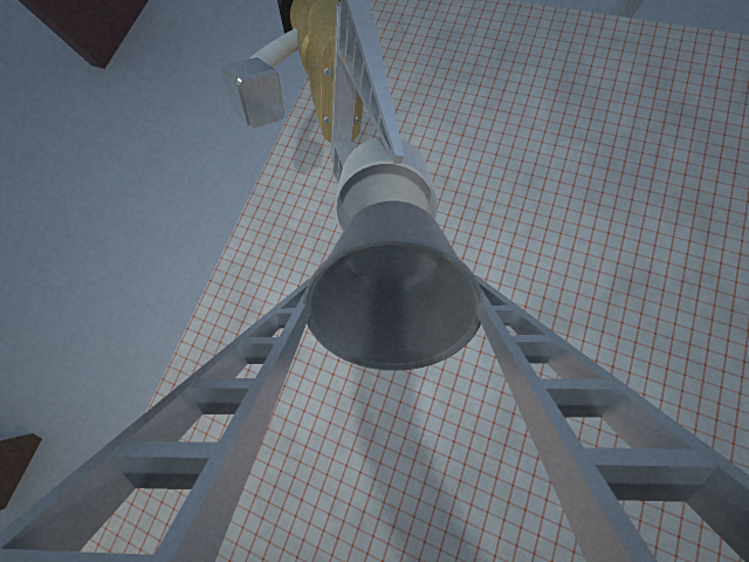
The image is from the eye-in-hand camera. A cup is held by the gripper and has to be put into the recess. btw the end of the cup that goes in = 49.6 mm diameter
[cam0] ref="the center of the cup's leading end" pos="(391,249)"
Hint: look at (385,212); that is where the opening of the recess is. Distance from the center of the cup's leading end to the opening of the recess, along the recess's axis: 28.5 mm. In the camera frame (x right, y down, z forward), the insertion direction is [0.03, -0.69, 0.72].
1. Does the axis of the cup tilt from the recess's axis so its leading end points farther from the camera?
Yes

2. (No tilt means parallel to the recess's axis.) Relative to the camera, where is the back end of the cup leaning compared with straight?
Toward the camera

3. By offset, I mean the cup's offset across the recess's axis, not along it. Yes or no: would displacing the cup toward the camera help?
Yes
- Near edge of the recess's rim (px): (384,163)
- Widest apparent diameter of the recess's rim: 98 px
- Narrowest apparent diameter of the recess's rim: 87 px
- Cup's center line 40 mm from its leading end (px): (392,306)
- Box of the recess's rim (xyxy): [336, 163, 434, 251]
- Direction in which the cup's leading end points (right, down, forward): [0.05, -0.62, 0.78]
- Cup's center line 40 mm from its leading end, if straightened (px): (393,313)
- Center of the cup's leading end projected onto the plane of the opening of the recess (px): (391,218)
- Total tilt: 6°
